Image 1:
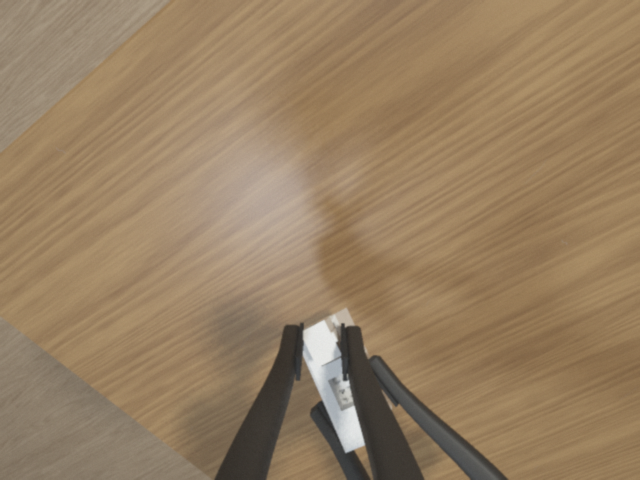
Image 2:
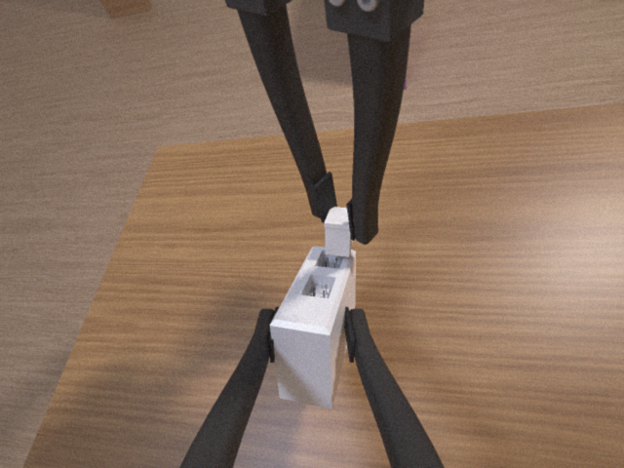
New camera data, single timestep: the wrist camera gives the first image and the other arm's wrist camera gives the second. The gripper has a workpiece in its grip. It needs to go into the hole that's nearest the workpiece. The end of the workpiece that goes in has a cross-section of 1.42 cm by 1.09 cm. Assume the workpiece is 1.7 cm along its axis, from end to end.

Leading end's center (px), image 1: [326, 335]
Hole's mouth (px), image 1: [325, 346]
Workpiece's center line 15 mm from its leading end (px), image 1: [321, 342]
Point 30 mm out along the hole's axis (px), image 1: [310, 361]
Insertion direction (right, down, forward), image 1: [0.21, 0.11, 0.97]
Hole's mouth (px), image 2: [330, 258]
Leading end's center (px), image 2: [339, 247]
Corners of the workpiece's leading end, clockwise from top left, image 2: [331, 238], [353, 240], [349, 257], [325, 254]
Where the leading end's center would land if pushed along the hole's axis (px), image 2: [339, 254]
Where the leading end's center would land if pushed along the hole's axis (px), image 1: [328, 334]
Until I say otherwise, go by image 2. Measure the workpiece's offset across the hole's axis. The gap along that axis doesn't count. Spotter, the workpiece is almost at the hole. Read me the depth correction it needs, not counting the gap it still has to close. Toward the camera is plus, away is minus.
+4 mm
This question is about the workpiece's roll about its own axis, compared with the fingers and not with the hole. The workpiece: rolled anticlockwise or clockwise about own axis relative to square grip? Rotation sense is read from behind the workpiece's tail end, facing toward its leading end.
Anticlockwise
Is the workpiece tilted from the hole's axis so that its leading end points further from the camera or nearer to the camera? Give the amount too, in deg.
Further, 4 degrees
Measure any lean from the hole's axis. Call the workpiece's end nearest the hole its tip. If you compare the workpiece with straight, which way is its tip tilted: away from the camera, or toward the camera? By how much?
Away from the camera, 4 degrees
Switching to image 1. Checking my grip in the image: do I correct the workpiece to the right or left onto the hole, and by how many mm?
Left, 1 mm
